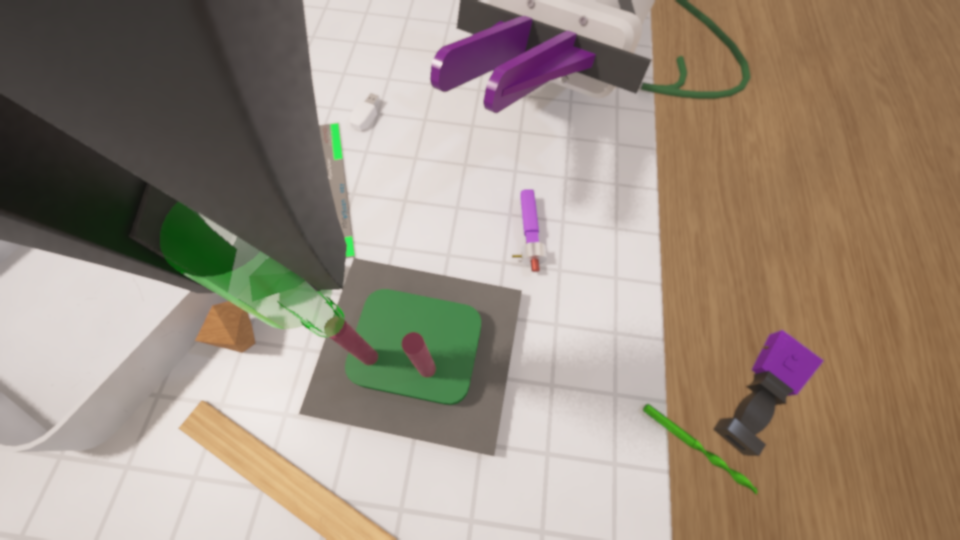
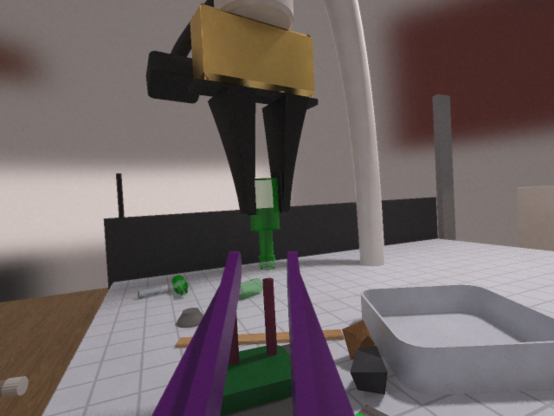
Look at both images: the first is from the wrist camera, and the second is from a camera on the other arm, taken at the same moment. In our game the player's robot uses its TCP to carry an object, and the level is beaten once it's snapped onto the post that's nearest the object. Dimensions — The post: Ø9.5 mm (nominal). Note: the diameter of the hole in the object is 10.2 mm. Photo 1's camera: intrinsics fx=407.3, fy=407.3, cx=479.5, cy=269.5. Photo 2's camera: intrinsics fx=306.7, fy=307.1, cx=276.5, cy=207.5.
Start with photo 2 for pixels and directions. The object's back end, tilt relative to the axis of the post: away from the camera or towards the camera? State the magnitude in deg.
0°
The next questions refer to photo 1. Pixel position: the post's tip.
(335, 327)
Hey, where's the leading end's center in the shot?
(327, 320)
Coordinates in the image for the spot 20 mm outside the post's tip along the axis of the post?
(319, 313)
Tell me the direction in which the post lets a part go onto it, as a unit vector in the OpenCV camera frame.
[-0.02, 0.39, 0.92]
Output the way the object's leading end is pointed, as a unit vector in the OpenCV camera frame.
[-0.02, 0.39, 0.92]
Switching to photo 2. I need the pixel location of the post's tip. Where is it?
(267, 279)
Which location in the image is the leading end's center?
(267, 268)
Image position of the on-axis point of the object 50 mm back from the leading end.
(264, 210)
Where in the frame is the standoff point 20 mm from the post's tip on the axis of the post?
(266, 256)
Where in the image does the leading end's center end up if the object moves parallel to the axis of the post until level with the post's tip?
(268, 279)
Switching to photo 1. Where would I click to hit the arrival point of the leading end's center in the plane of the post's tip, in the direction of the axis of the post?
(334, 327)
